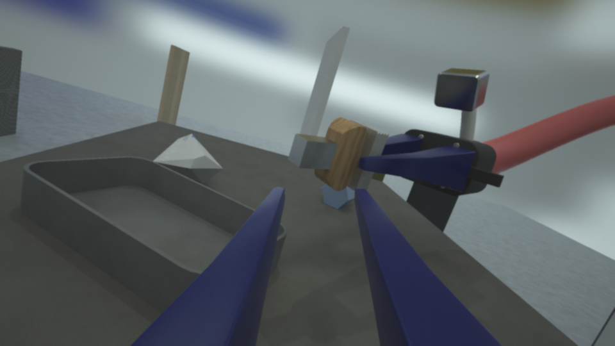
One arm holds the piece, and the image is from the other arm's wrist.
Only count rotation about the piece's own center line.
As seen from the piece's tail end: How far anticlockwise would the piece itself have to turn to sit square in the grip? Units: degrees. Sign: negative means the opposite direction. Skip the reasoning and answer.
-7

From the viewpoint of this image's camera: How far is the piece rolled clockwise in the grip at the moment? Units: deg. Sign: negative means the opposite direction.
+7

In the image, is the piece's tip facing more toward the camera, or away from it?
toward
